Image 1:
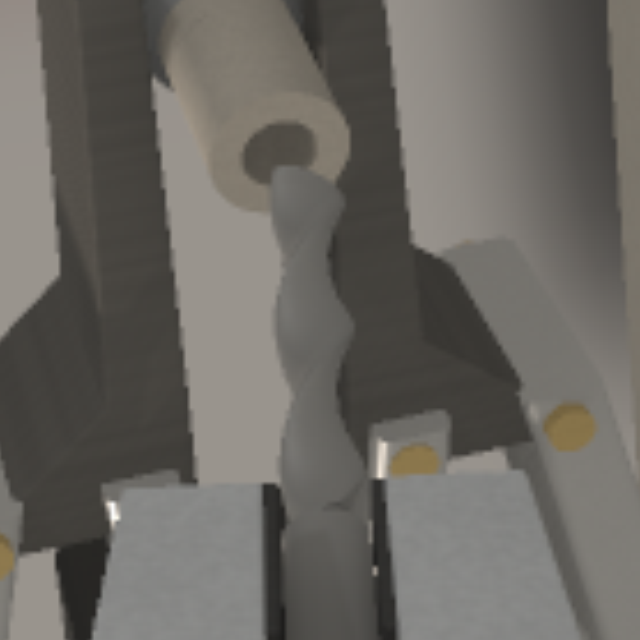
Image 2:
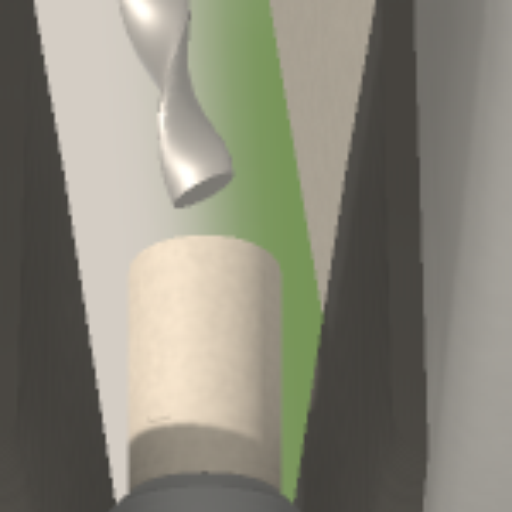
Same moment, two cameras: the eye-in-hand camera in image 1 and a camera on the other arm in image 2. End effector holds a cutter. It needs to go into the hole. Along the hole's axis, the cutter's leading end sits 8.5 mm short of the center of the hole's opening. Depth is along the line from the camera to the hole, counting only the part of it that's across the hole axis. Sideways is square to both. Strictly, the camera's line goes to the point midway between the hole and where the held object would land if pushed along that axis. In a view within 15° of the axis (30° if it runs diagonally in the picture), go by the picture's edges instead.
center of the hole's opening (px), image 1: (279,153)
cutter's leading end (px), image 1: (306,183)
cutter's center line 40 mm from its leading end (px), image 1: (329,586)
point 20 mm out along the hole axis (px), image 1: (354,314)
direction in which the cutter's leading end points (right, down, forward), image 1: [0.02, -0.58, 0.81]
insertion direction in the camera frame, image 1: [-0.22, -0.55, 0.80]
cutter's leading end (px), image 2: (203,190)
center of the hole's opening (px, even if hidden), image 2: (204,274)
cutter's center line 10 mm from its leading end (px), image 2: (172,72)
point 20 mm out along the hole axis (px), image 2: (204,22)
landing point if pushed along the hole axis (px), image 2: (203,295)
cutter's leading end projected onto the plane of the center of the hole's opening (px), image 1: (276,119)

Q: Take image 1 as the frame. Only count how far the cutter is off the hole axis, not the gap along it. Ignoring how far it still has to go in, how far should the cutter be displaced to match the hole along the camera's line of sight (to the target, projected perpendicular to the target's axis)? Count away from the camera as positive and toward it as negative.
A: +3.2 mm

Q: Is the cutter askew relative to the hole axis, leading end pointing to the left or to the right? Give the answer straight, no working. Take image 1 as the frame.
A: right
